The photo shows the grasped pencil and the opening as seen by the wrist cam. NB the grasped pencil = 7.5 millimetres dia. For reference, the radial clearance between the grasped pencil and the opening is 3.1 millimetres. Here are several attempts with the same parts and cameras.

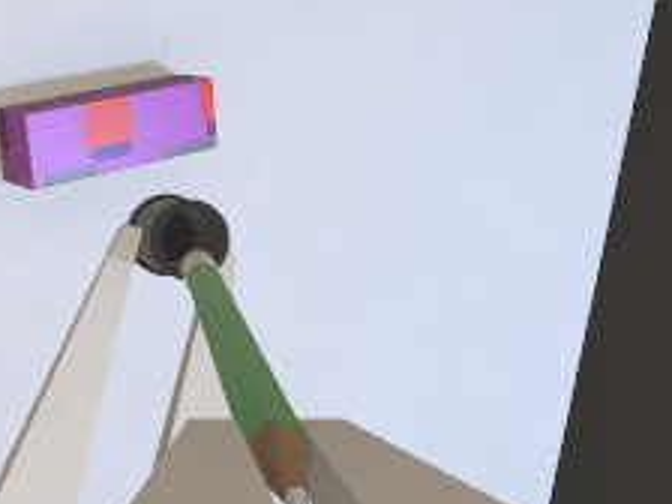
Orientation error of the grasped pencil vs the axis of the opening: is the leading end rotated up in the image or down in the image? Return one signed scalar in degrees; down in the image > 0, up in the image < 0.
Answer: -5

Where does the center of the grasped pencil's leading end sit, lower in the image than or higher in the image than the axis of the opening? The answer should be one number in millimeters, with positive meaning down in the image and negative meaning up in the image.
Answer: 5.4

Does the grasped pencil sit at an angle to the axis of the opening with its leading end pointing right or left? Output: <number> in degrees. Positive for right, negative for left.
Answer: 6

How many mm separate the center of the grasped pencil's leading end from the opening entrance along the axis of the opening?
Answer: Hard to tell from nearly end-on: roughly 0 to 18 mm. A side view would settle it.

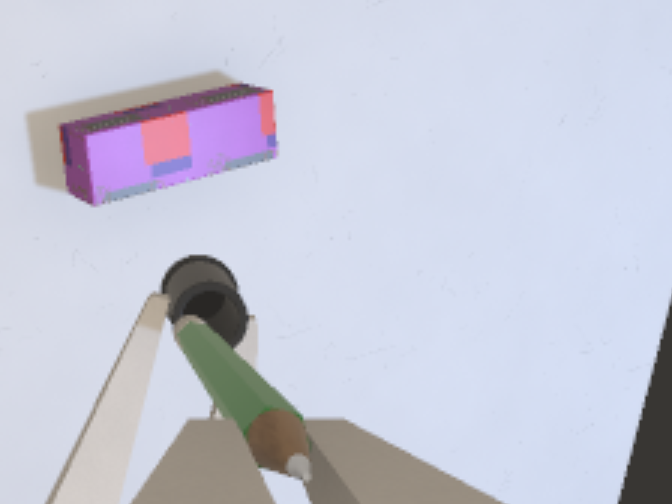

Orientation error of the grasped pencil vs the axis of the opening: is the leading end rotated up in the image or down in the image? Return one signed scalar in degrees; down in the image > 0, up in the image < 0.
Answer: 6

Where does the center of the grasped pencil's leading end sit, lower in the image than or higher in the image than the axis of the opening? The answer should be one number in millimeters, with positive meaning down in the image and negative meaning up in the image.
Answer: -1.8

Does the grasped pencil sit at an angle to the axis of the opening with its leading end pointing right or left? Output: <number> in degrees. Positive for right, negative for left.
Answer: -1

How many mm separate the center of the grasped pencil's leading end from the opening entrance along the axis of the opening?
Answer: Hard to tell from nearly end-on: roughly 5 to 33 mm. A side view would settle it.

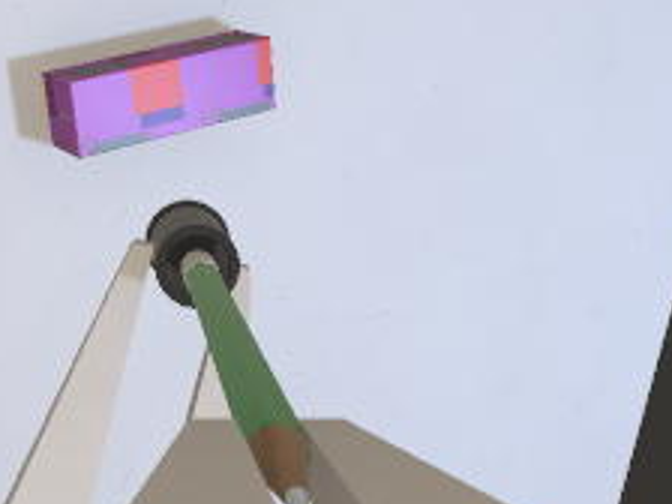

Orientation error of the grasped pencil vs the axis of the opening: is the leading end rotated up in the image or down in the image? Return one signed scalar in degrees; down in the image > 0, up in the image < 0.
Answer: 0

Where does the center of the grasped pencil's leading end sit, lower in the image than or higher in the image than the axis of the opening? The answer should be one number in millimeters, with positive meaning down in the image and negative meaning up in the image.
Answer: 0.0

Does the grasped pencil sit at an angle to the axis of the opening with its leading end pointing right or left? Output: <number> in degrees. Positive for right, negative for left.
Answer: 0

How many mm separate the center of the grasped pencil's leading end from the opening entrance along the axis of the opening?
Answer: Hard to tell from nearly end-on: roughly 0 to 7 mm. A side view would settle it.

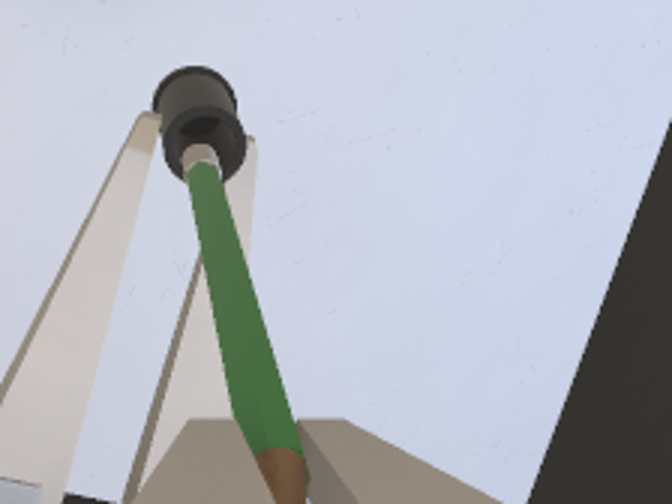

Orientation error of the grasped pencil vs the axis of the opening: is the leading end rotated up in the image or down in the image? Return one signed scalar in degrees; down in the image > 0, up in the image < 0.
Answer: 0

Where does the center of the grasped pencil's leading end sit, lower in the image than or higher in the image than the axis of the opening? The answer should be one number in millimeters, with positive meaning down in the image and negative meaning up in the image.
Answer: 0.7

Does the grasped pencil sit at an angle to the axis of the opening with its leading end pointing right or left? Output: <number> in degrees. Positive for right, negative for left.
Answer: 0

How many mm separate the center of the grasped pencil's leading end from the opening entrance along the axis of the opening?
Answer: Hard to tell from nearly end-on: roughly 0 to 15 mm. A side view would settle it.

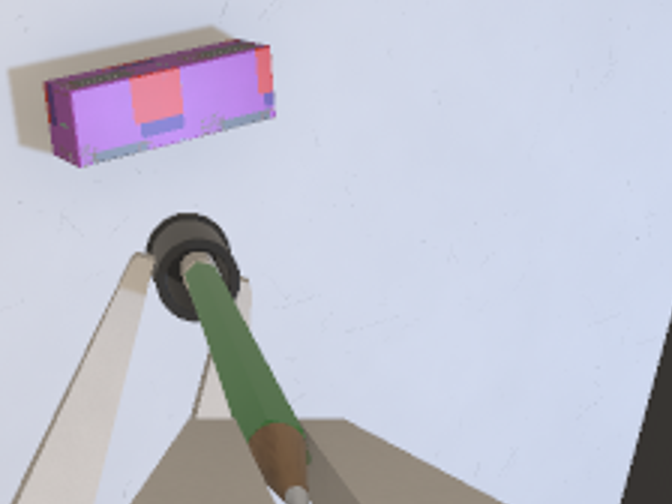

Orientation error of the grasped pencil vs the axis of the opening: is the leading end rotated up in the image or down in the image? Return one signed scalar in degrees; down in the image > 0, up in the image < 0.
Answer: 0

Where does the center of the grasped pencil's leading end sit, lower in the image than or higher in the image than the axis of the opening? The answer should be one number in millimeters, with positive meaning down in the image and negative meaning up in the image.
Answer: -3.0

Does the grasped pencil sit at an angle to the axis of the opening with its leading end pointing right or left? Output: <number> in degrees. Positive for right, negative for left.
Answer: 0

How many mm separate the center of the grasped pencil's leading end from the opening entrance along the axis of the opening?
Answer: Hard to tell from nearly end-on: roughly 0 to 8 mm. A side view would settle it.

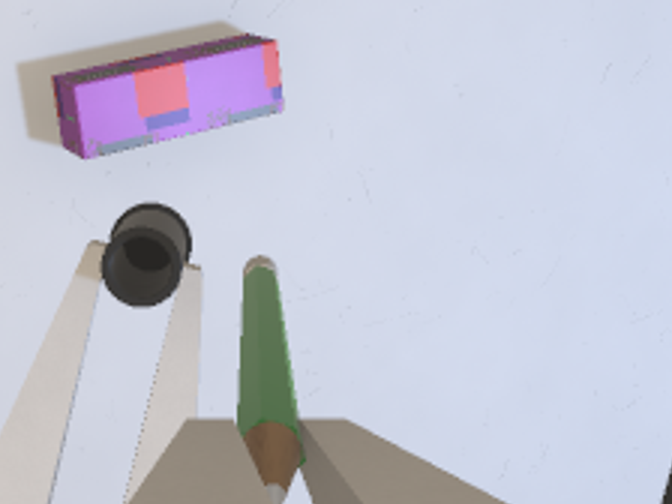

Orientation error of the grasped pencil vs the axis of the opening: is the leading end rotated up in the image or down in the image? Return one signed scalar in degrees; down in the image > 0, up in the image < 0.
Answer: 1

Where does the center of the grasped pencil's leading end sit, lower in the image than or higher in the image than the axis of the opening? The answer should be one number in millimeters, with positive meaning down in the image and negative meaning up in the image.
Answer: -0.6

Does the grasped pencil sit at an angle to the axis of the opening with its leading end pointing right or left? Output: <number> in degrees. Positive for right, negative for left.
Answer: 2

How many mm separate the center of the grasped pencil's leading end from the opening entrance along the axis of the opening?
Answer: Hard to tell from nearly end-on: roughly 0 to 15 mm. A side view would settle it.

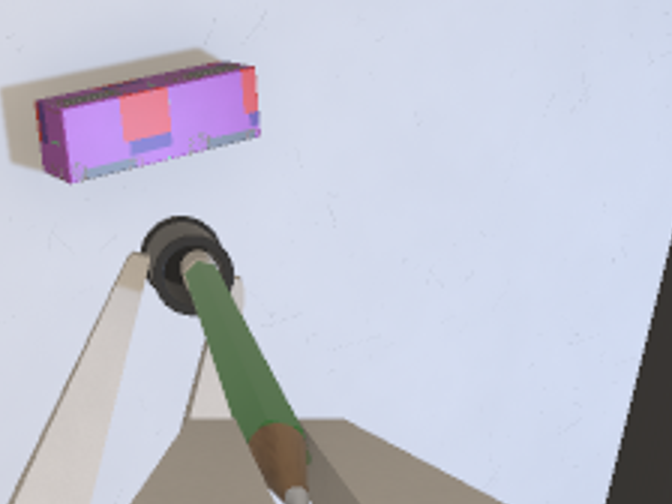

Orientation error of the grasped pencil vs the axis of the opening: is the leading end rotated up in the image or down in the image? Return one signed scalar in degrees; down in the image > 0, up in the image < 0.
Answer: -2

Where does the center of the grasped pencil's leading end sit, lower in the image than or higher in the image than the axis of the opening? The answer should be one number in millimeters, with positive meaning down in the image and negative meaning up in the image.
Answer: -3.1

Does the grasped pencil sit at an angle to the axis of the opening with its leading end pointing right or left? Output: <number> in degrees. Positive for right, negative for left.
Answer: 1

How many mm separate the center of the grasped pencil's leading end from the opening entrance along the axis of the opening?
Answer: Hard to tell from nearly end-on: roughly 0 to 17 mm. A side view would settle it.

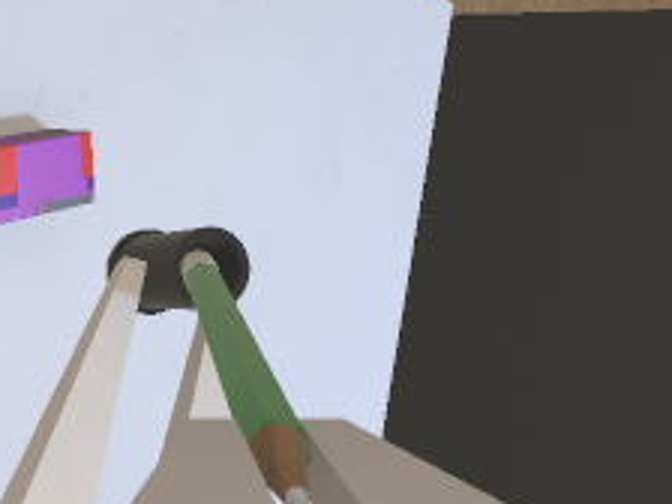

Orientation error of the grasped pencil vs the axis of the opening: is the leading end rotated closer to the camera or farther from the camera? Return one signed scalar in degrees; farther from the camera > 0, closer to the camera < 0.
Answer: 21

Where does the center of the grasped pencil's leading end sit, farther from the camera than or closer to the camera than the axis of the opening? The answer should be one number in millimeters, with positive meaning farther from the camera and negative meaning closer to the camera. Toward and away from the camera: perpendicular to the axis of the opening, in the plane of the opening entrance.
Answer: -5.1

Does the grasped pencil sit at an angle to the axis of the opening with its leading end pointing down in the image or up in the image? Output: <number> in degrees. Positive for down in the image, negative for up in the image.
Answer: -9

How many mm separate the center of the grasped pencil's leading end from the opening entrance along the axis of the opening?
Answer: 3.1 mm
